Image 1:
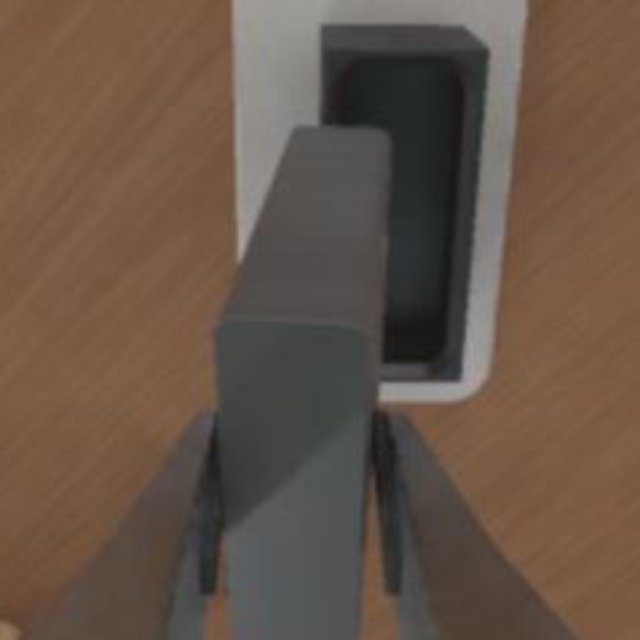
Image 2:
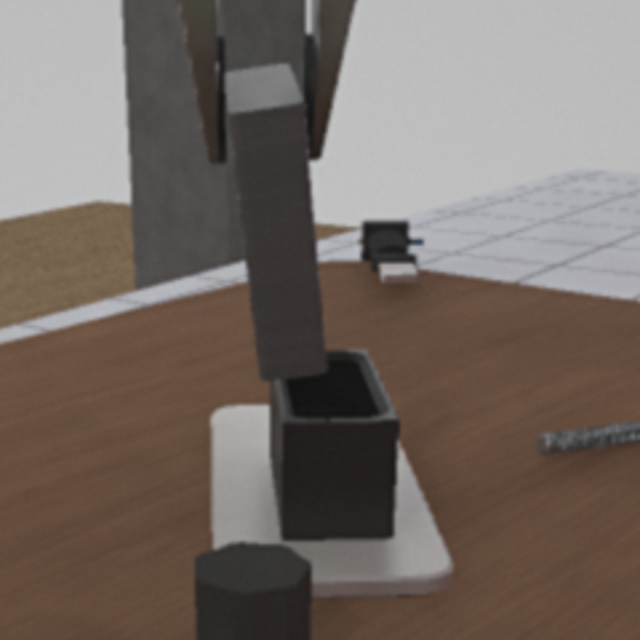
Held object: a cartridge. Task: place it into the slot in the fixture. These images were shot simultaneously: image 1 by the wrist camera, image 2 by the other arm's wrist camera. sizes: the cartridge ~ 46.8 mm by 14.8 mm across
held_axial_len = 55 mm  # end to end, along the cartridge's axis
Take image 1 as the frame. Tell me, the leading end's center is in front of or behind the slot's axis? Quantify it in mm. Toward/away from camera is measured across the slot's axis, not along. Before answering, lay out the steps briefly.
Image 1: leading end at (337, 273), slot at (397, 228)
Image 2: leading end at (287, 339), slot at (328, 382)
Let g be the gap along the axis, d the offset away from image 1's camera, and s the offset to the right in image 1
s ≈ -10.6 mm
In image 1 it looks 4.1 mm out along the axis: 0.33 g + 0.94 d + 0.1 s = 4.1
In image 2 it looks 9.8 mm out along the axis: 0.96 g - 0.27 d + 0.08 s = 9.8
Solving: g = 11.5 mm, d = 1.5 mm
So: Behind, 1.5 mm

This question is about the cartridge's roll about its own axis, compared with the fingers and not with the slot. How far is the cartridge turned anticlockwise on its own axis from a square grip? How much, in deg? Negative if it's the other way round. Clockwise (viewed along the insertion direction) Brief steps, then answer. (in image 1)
Across its leading end, its midline runs from (289, 270) to (385, 276)
Square in the fingers, that would run from (289, 270) to (385, 276)
So it's rolled about 0°
So: 0

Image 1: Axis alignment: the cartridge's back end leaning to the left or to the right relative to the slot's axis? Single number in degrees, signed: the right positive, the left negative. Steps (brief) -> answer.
Leading end at (337, 273)
50 mm back along its center line: (297, 483)
If it were straight, that would be at (351, 446)
The difference has a component of 61.2 px to the left
At about 9.3 px/mm, that's 61.2 / 9.3 = 6.6 mm
Its back end leans asin(6.6 / 50) = 8° that way, so its leading end points to the right
So: -8

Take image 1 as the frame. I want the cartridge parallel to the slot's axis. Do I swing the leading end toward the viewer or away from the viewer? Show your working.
Leading end at (337, 273)
50 mm back along its center line: (297, 483)
If it were straight, that would be at (351, 446)
The difference has a component of 31.6 px away from the viewer
At about 7.97 px/mm, that's 31.6 / 7.97 = 4.0 mm
Its back end leans asin(4.0 / 50) = 5° that way, so its leading end points toward the viewer
So: Away
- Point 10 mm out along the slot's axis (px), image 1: (403, 249)
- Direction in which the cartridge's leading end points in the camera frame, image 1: [0.11, -0.50, 0.86]
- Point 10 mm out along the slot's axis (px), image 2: (329, 340)
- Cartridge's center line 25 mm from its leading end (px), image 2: (275, 231)
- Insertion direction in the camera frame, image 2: [0.03, 0.90, 0.44]
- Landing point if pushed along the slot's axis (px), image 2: (286, 387)
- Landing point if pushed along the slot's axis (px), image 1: (335, 247)
